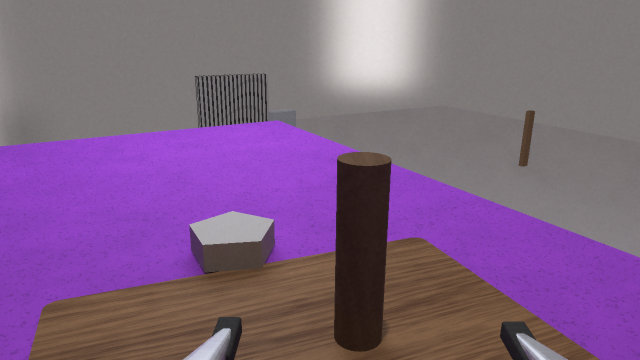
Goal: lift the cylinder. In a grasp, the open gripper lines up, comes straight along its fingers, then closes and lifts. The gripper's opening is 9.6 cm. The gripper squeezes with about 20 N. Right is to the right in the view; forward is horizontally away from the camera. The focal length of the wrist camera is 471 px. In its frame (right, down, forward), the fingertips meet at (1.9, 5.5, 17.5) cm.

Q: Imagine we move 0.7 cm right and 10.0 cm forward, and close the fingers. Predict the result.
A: A finger catches its edge, and pushes it aside.

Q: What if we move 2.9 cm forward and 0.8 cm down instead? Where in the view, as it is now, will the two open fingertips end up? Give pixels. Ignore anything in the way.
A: (254, 299) and (474, 303)

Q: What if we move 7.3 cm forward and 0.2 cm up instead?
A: (263, 239) and (449, 241)
